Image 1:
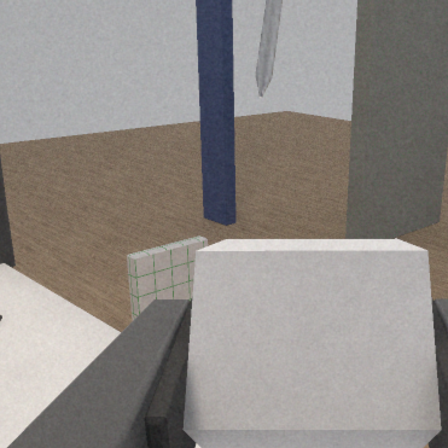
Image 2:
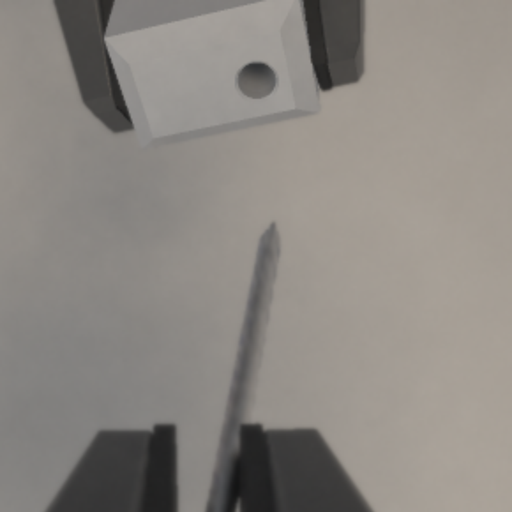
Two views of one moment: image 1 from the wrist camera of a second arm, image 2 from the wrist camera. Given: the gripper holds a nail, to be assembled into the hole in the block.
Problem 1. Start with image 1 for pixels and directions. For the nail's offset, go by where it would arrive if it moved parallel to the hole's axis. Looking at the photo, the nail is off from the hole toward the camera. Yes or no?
No

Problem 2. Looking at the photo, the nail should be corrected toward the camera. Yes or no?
Yes

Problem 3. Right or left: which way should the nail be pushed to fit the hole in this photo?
It should be pushed to the right.

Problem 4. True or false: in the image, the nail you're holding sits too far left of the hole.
True

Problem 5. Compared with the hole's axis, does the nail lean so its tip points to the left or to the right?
Left

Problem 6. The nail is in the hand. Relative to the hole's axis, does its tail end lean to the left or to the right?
Right
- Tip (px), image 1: (260, 97)
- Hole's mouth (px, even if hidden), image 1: (266, 260)
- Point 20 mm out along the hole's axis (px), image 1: (270, 106)
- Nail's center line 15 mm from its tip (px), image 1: (274, 2)
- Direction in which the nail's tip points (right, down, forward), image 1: [-0.09, 0.94, -0.34]
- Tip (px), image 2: (273, 222)
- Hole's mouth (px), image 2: (256, 82)
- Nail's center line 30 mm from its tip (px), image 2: (232, 446)
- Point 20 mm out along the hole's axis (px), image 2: (253, 179)
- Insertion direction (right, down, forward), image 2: [0.04, -0.72, 0.69]
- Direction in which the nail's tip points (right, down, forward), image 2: [0.14, -0.70, 0.70]
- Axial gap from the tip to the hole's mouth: 23.6 mm
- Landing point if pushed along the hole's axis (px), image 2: (274, 103)
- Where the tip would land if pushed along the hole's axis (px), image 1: (254, 271)

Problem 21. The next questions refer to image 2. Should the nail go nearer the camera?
Yes
